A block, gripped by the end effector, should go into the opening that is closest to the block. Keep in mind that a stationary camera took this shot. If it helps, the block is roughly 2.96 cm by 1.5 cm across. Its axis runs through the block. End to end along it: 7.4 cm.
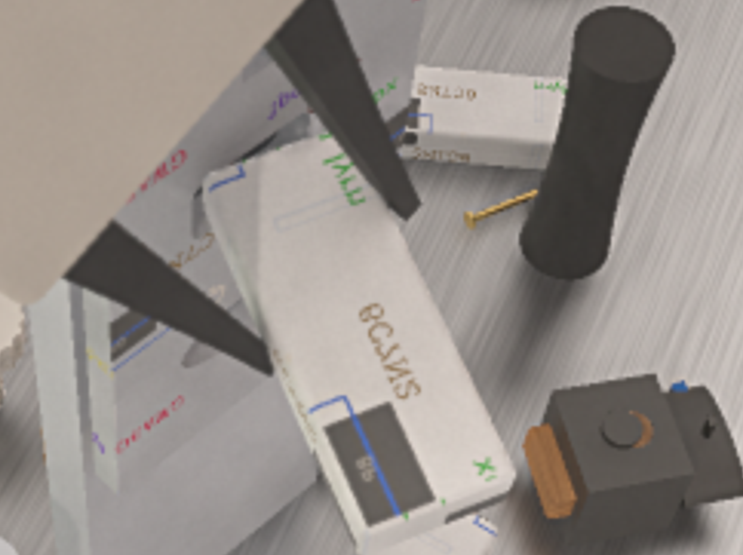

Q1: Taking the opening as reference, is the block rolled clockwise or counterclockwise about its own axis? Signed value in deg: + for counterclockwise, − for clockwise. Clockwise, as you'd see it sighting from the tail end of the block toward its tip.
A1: +8
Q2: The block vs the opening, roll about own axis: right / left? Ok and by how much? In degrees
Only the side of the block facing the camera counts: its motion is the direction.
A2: left, 8°
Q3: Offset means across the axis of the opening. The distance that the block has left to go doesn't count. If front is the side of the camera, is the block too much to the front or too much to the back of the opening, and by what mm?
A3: Too much to the front, 8 mm.
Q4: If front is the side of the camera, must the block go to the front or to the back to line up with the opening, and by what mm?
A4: To the back, 8 mm.
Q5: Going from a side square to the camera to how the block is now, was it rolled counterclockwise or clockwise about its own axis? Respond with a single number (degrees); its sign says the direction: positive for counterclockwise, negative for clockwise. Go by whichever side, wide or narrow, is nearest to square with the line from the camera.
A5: -12
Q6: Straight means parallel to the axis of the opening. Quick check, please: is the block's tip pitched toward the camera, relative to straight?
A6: No
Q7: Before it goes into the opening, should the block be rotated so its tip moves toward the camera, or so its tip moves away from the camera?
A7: It should be rotated so its tip moves toward the camera.
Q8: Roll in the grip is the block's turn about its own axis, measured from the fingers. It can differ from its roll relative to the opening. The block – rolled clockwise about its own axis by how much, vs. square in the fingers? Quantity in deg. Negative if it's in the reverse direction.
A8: +19
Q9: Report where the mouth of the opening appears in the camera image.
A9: (250,176)
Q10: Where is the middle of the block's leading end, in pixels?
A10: (275,166)
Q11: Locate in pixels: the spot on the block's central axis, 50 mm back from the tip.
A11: (382,398)
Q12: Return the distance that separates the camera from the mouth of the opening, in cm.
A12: 35.5 cm
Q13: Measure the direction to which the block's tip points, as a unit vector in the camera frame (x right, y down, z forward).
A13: [-0.38, -0.87, 0.31]
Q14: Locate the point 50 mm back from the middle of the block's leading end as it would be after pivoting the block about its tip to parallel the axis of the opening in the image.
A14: (471,331)
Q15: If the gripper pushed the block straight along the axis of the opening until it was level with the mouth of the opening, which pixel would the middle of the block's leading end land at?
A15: (252,147)
